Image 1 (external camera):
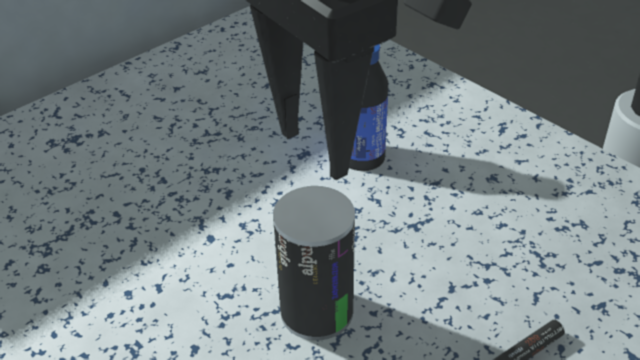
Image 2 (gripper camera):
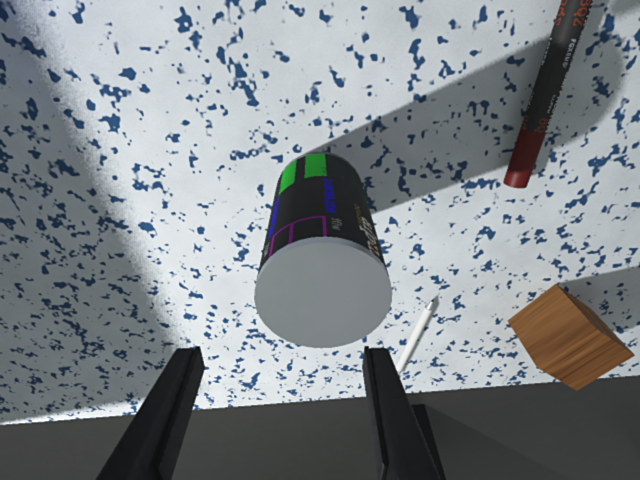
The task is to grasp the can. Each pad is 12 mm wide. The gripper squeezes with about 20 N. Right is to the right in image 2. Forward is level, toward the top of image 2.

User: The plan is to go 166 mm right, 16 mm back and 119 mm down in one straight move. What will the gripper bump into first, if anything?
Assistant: The can
